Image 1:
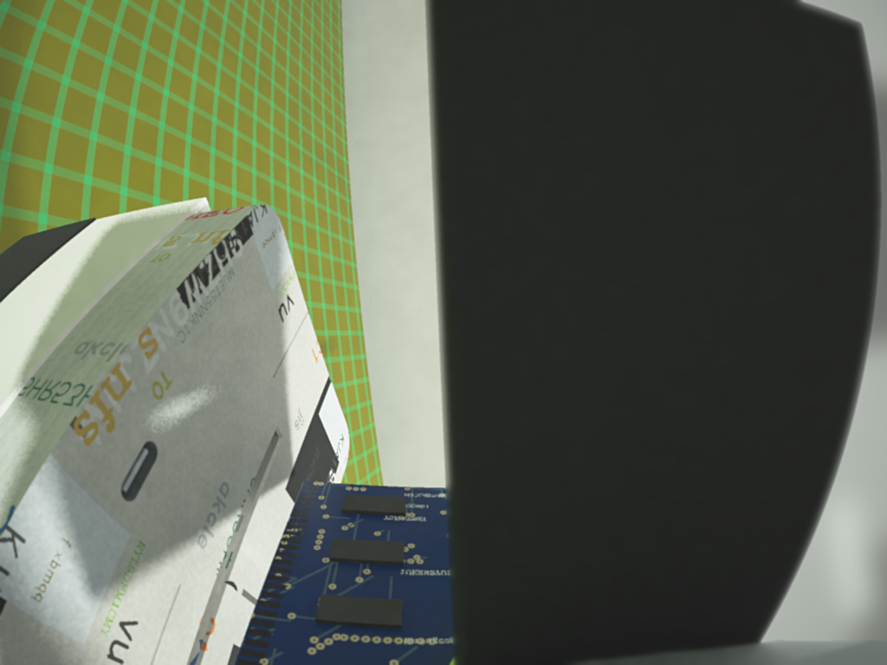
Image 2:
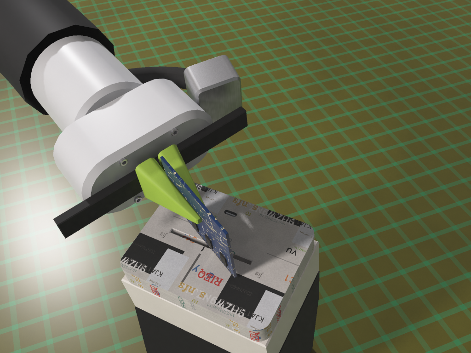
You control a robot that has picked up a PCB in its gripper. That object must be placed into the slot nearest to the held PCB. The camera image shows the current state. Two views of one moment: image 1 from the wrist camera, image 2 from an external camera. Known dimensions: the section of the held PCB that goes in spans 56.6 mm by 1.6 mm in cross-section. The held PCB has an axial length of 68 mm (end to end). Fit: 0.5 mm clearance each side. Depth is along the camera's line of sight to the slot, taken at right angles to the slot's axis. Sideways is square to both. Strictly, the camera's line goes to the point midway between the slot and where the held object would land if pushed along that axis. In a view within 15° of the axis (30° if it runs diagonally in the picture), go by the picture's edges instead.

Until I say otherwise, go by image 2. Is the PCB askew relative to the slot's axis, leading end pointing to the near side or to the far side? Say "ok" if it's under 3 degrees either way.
far side
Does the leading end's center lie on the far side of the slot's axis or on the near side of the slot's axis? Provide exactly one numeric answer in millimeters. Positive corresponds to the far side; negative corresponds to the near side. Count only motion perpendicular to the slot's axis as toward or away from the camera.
-1.7
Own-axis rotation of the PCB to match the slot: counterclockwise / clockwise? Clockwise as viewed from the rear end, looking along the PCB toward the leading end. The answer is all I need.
counterclockwise
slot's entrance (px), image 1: (228, 562)
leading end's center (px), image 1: (268, 572)
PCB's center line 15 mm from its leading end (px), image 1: (357, 582)
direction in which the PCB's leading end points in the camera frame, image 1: [-1.00, -0.04, -0.06]
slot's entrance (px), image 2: (209, 245)
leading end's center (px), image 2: (207, 242)
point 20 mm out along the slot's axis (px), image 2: (205, 228)
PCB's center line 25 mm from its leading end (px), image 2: (202, 226)
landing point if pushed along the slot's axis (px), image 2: (208, 248)
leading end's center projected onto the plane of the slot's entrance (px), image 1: (234, 564)
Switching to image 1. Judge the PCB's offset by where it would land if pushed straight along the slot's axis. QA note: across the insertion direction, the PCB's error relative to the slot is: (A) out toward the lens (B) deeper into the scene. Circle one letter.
B
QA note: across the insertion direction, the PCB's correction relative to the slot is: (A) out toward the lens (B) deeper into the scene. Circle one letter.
A
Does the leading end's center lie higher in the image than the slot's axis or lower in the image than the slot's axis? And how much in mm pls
0.2 mm lower
